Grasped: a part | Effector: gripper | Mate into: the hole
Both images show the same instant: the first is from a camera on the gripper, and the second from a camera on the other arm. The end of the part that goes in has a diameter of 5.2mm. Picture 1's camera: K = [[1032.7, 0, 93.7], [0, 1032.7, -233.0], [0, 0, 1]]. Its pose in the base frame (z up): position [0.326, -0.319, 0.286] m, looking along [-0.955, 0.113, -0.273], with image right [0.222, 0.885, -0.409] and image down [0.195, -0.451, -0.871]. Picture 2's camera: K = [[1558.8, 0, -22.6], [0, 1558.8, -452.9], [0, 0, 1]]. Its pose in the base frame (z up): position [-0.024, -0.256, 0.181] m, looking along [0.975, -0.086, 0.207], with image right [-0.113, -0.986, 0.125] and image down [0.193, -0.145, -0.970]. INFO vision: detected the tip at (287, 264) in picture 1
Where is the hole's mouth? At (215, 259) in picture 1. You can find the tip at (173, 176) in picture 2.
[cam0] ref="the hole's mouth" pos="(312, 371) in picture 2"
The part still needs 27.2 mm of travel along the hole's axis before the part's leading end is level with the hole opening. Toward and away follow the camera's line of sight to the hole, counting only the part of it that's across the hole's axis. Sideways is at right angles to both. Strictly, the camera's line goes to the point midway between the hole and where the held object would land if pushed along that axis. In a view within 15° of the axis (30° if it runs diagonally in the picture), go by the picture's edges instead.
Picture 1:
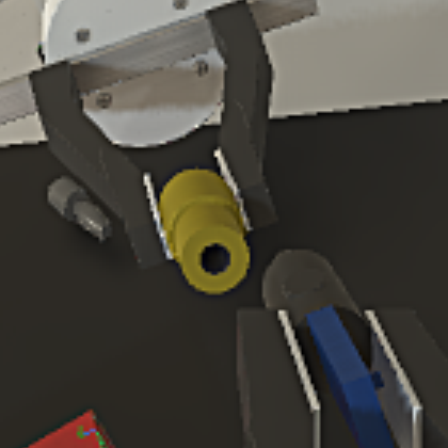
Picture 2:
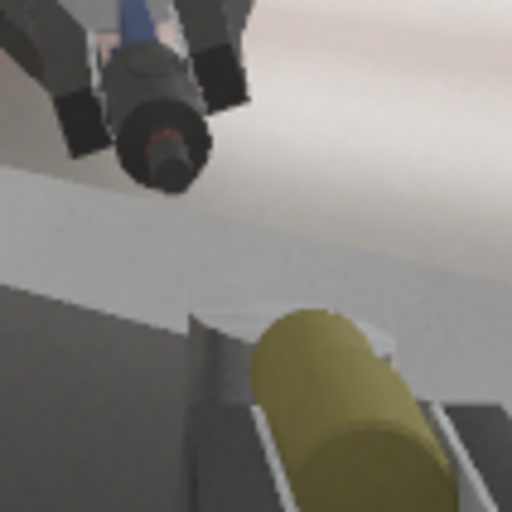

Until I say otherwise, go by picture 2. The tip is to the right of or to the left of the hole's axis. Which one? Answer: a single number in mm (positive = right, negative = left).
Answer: -7.3
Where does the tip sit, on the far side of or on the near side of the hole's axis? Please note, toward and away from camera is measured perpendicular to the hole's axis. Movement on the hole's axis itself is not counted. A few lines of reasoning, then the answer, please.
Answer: Picture 2: tip at (173, 176), hole at (312, 371)
Picture 1: tip at (287, 264), hole at (215, 259)
Let g be the gap along the axis, d the offset away from picture 2's camera, and s the offset to the right in picture 2
s ≈ -7.3 mm
In picture 2 it looks 25.4 mm out along the axis: 0.51 g - 0.86 d - 0.03 s = 25.4
In picture 1 it looks 4.7 mm out along the axis: 0.48 g + 0.82 d - 0.32 s = 4.7
Solving: g = 27.3 mm, d = -13.1 mm
Answer: near side
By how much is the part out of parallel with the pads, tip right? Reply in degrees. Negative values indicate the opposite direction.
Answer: +2
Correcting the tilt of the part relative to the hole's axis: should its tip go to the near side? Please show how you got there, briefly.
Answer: Tip at (173, 176)
30 mm back along its center line: (143, 76)
If it were straight, that would be at (145, 90)
The difference has a component of 13.2 px to the near side
At about 6.88 px/mm, that's 13.2 / 6.88 = 1.9 mm
Its rear end leans asin(1.9 / 30) = 4° that way, so its tip points to the far side
Answer: yes
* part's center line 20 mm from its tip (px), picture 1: (317, 322)
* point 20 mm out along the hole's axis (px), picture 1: (234, 315)
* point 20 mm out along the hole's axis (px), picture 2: (275, 281)
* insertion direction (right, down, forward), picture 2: [0.01, 0.01, -1.00]
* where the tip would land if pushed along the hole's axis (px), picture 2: (207, 282)
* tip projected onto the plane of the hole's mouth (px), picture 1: (253, 194)
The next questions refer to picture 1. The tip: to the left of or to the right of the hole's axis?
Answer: right
